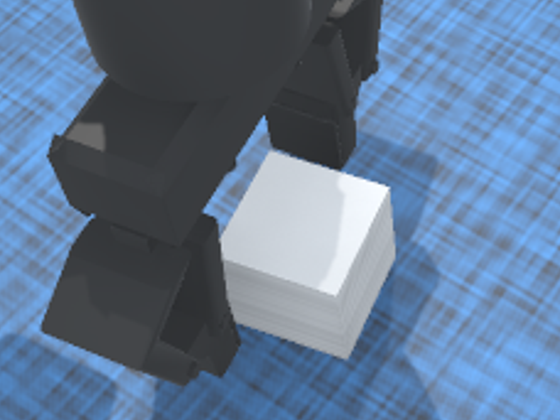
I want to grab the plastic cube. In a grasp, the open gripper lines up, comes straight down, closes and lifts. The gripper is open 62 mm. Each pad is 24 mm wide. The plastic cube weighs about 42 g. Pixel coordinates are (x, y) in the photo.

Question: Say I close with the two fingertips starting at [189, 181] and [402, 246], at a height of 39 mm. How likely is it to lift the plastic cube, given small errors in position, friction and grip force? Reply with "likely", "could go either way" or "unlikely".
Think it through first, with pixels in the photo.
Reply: Way in: clear.
Between the pads: nothing. They close 3 mm short of it.
Answer: unlikely
